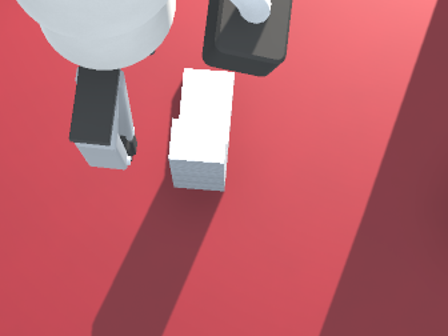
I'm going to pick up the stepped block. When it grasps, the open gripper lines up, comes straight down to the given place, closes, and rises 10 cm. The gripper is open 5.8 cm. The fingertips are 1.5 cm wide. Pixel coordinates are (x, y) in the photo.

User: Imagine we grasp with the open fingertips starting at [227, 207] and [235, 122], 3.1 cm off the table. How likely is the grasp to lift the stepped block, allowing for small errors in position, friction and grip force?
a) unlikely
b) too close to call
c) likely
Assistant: c
